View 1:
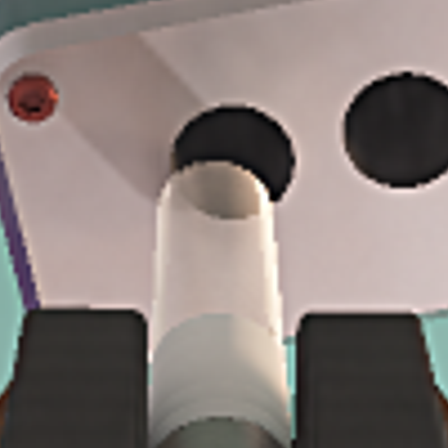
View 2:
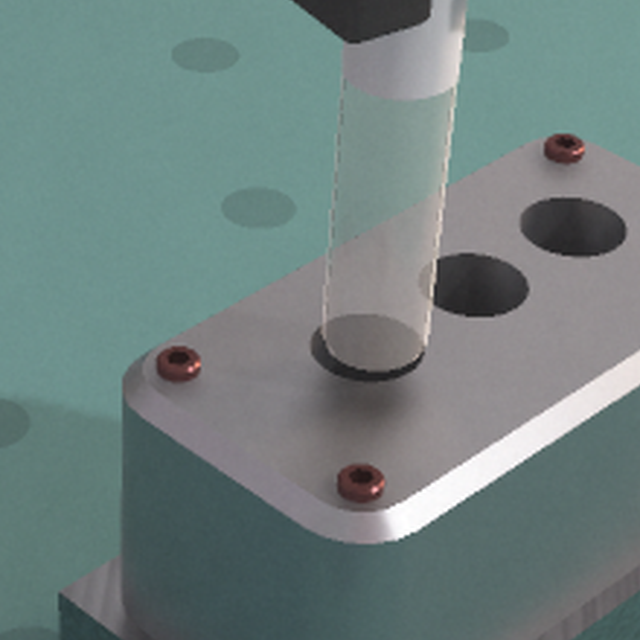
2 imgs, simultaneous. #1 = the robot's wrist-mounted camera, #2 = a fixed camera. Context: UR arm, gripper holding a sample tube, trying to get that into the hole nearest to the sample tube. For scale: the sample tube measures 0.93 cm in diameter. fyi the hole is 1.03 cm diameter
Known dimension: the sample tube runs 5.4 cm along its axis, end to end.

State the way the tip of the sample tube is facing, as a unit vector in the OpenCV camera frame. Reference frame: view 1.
[-0.01, -0.35, 0.94]

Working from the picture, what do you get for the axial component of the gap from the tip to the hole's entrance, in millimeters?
3 mm

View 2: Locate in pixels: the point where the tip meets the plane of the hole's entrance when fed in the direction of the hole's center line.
(371, 368)

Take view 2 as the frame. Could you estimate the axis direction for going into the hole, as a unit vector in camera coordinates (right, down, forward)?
[-0.01, 0.73, 0.69]

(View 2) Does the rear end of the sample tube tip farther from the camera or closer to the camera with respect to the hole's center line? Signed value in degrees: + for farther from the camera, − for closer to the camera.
0

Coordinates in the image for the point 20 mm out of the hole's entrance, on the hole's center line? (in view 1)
(237, 273)

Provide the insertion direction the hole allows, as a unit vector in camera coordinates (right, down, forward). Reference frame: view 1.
[-0.01, -0.35, 0.94]

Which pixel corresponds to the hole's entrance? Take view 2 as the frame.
(367, 347)

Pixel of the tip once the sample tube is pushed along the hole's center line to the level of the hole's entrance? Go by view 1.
(214, 194)

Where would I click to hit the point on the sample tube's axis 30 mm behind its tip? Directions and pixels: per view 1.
(218, 398)

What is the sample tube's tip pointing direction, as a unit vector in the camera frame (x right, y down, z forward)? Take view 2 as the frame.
[-0.01, 0.73, 0.69]

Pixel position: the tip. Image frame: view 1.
(214, 208)

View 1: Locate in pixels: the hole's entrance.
(232, 163)

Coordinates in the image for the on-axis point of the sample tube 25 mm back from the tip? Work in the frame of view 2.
(398, 89)

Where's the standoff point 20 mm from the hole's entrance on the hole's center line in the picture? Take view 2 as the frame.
(385, 153)

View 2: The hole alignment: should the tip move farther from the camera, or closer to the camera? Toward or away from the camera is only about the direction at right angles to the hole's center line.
Farther

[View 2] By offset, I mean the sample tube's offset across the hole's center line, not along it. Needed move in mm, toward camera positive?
-3 mm

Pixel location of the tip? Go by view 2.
(373, 342)

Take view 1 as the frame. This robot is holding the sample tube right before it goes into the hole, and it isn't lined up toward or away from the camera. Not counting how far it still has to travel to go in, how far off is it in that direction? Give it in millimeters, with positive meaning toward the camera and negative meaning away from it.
-3 mm

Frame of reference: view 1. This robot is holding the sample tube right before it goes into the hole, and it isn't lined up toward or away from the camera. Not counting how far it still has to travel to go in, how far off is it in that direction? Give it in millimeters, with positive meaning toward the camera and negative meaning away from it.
-3 mm
